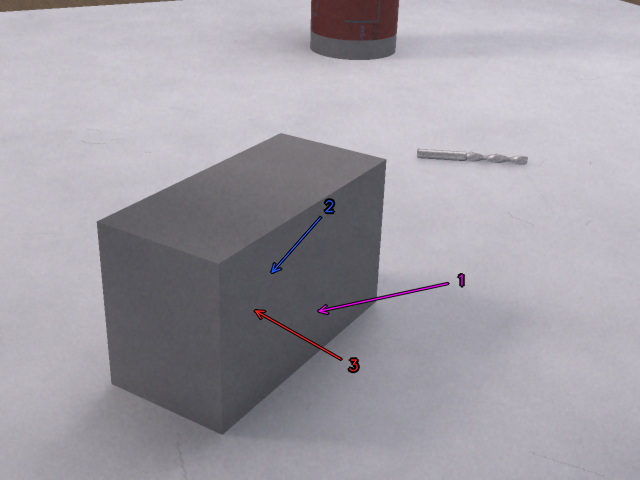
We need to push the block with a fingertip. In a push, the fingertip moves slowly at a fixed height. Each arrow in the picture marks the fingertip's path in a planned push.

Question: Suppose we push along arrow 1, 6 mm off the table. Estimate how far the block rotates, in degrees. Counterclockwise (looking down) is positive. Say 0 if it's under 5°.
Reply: 17
